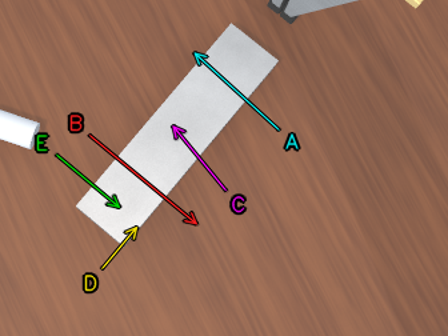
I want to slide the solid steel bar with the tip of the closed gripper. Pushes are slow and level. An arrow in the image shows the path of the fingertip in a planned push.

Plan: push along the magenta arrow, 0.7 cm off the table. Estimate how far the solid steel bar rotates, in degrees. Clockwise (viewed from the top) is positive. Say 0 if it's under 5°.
0
